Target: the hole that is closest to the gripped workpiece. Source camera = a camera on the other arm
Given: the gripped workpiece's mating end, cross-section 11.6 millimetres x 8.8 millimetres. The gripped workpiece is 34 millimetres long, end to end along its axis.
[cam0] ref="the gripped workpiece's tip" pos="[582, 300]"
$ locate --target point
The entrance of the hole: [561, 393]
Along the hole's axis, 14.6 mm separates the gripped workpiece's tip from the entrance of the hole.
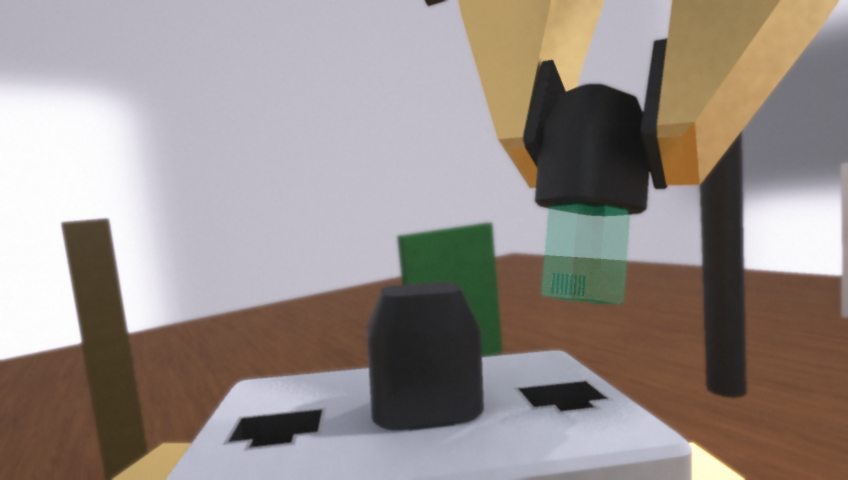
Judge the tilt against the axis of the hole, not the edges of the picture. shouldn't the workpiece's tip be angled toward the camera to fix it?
no
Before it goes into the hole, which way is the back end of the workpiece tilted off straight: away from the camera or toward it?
The back end is tilted 10° away from the camera.
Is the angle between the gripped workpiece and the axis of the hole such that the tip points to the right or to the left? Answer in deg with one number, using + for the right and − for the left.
-5
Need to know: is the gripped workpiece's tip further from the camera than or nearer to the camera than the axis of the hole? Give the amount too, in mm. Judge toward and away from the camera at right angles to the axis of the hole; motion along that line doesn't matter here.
Further, 3.5 mm
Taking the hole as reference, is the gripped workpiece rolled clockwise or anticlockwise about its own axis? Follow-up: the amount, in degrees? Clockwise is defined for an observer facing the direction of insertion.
Anticlockwise, 18°
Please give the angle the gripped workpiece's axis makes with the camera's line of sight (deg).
87°
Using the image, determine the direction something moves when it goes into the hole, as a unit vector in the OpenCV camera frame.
[0.05, 1.00, 0.08]
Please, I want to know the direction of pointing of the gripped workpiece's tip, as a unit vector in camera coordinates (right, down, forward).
[-0.09, 0.99, -0.05]
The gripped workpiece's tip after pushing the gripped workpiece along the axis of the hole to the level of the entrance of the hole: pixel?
[583, 386]
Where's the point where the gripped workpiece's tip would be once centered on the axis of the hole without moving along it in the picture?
[559, 304]
